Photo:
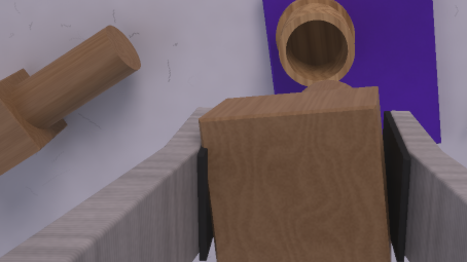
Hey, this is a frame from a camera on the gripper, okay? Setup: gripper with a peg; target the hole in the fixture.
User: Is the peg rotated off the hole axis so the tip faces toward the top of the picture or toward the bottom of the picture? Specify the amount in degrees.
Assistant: Down, 6°
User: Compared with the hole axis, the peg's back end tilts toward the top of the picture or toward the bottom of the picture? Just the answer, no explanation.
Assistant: Up
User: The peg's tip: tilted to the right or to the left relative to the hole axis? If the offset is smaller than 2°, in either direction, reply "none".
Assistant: Right
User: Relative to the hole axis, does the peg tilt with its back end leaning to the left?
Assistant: Yes
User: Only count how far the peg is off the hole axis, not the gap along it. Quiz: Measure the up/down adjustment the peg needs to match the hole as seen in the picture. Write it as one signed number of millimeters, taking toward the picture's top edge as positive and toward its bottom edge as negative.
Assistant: +6 mm
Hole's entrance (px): (316, 50)
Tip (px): (329, 117)
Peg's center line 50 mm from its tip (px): (305, 175)
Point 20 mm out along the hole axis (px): (318, 63)
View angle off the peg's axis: 13°
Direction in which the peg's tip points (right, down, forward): [0.10, -0.14, 0.98]
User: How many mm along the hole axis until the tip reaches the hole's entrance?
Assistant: Hard to tell from nearly end-on: probably 41 to 63 mm. A look from the side would help.
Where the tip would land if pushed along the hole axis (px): (323, 67)
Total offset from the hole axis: 6 mm
